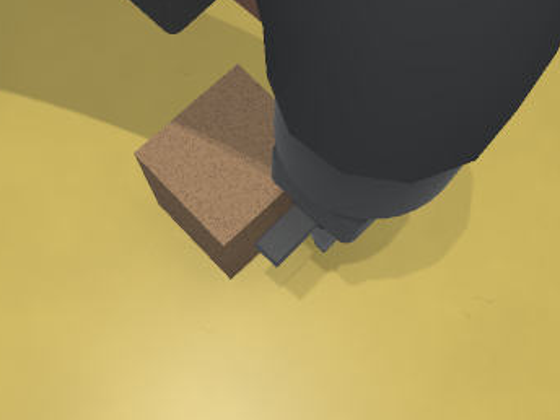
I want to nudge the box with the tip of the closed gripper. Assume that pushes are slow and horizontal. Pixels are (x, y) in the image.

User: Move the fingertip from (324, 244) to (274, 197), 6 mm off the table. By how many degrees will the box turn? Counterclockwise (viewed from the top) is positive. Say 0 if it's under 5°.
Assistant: 9
